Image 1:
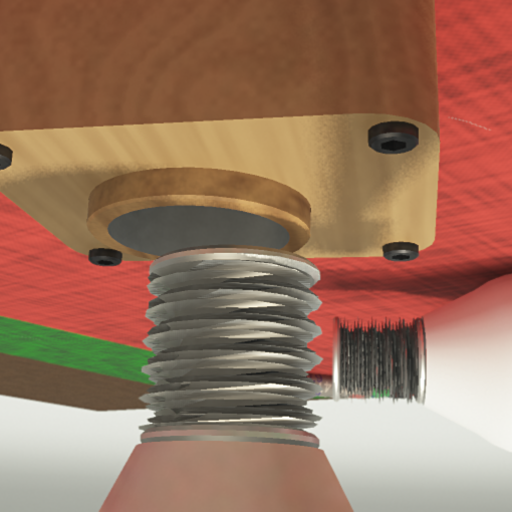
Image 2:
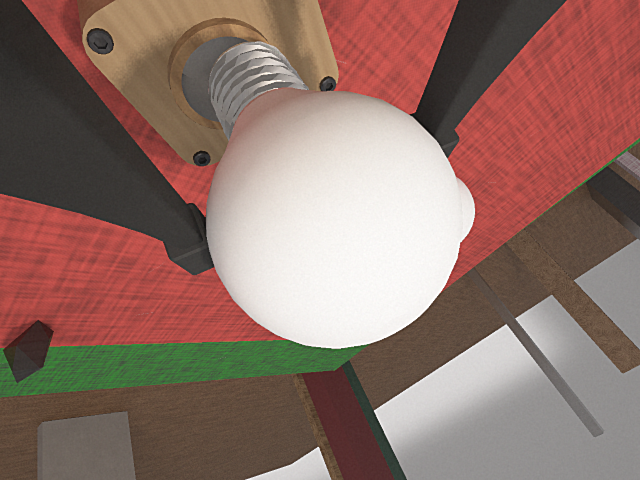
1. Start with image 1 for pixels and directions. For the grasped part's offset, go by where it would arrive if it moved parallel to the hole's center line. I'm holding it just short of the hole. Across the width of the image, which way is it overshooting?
To the right.
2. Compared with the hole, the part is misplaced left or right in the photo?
Right
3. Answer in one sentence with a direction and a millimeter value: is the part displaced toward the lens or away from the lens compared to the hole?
It is displaced 0.7 mm toward the lens.
